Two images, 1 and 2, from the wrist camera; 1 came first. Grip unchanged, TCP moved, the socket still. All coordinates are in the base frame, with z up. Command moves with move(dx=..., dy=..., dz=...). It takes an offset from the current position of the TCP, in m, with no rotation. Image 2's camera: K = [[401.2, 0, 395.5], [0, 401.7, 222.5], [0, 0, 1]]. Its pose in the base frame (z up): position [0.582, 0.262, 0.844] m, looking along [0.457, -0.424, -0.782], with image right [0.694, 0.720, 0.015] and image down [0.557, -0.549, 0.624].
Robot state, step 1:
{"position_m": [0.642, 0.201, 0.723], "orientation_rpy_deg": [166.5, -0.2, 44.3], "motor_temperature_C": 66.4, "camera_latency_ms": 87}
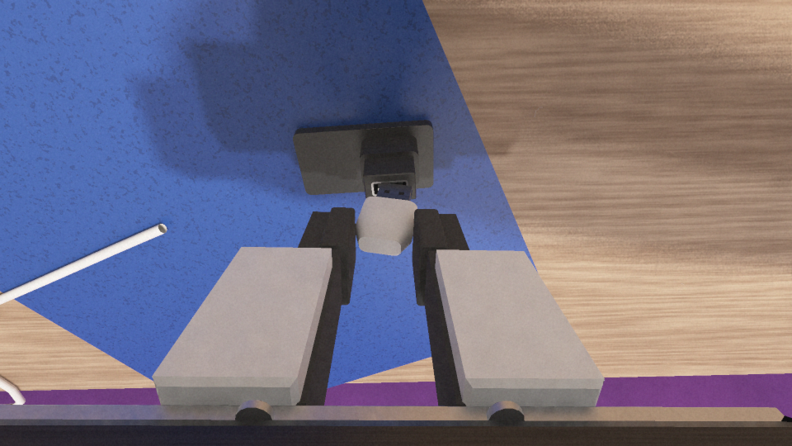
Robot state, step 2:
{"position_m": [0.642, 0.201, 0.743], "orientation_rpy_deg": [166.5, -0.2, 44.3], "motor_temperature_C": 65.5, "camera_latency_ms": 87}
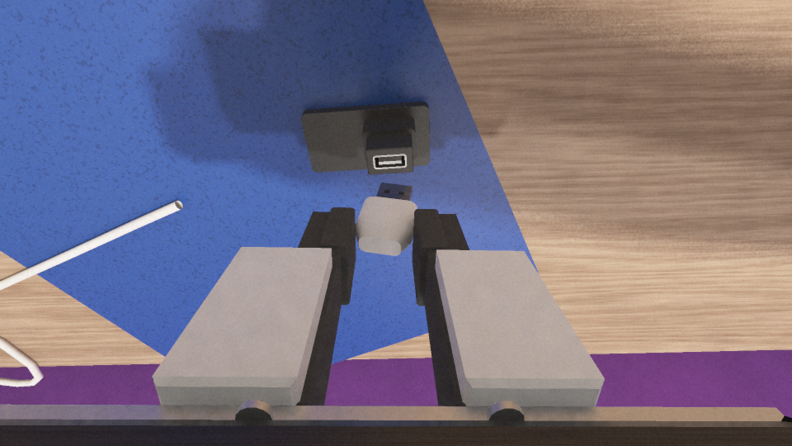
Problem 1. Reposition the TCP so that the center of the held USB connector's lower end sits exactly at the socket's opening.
move(dx=-0.001, dy=-0.002, dz=-0.021)

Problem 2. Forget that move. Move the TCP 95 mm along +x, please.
move(dx=0.095, dy=0.000, dz=0.000)
